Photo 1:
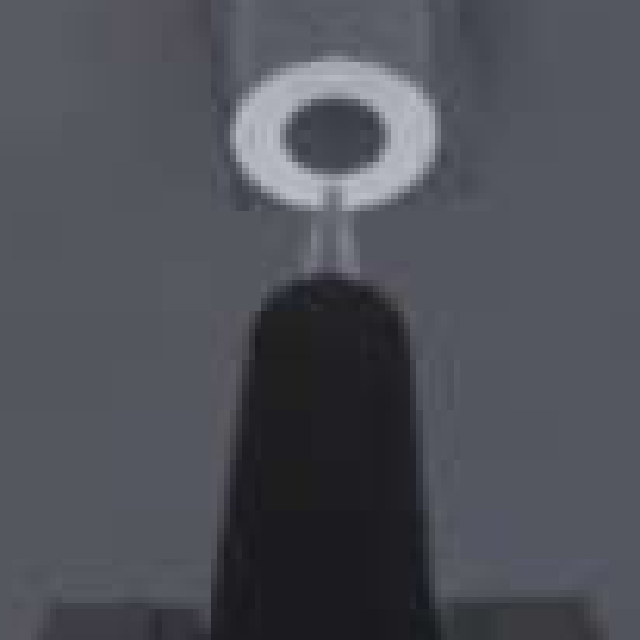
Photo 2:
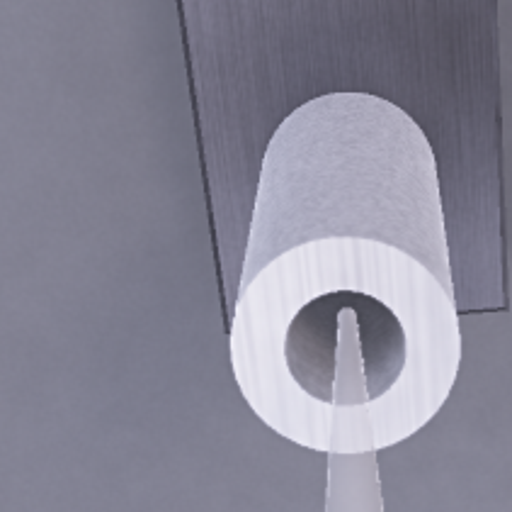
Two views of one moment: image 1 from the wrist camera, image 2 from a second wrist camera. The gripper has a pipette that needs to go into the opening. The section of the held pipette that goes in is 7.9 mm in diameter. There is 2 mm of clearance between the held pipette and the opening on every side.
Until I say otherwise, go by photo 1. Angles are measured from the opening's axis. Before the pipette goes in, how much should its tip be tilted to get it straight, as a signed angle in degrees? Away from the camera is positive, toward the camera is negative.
-26°
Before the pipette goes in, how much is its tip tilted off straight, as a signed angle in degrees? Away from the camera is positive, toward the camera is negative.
+26°
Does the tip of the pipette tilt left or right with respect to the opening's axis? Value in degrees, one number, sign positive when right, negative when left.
1
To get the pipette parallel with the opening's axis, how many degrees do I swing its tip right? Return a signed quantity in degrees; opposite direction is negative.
-1
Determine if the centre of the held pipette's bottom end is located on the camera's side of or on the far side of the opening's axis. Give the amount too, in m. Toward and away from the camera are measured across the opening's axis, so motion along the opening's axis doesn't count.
0.0048 m to the far side
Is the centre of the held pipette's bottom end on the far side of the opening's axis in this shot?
yes
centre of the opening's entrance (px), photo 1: (335, 137)
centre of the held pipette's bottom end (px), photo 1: (332, 190)
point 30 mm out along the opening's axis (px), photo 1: (341, 355)
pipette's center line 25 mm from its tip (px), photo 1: (330, 274)
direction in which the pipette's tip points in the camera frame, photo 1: [0.02, -0.16, 0.99]
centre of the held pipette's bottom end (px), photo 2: (347, 313)
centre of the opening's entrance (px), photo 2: (345, 349)
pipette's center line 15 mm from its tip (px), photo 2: (351, 442)
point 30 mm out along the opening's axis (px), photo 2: (342, 496)
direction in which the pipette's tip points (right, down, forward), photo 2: [-0.04, -0.86, 0.52]
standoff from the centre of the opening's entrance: 0.0032 m
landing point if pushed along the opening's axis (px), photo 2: (347, 301)
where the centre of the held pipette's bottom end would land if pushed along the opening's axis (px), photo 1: (332, 169)
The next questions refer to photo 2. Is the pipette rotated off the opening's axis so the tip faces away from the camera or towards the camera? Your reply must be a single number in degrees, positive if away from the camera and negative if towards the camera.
-26
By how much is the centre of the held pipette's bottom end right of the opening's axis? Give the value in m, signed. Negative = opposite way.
0.0001
